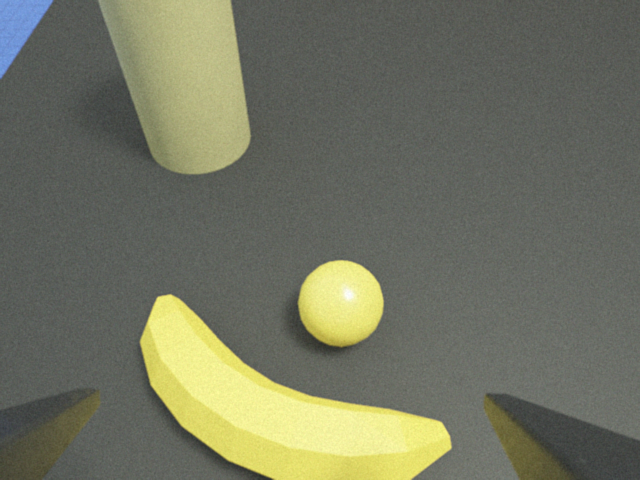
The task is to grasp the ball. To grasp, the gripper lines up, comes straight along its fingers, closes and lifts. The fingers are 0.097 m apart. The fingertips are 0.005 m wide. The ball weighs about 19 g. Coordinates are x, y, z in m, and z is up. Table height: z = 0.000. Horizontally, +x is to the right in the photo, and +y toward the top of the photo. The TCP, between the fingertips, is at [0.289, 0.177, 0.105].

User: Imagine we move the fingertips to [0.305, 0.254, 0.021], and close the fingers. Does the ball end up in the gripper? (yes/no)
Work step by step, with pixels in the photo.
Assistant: Open fingertips: [237, 307] and [446, 309]
Their height above the table: 0.021 m
Way in: clear.
The fingers overlap it by 0.016 m from their tips.
Width at the pads: 0.037 m
Once gripped, the pads press on it about 15° from head-on.
Weight: about 19 g
Center of mass: [340, 303]
The pads can hold that.
Answer: yes
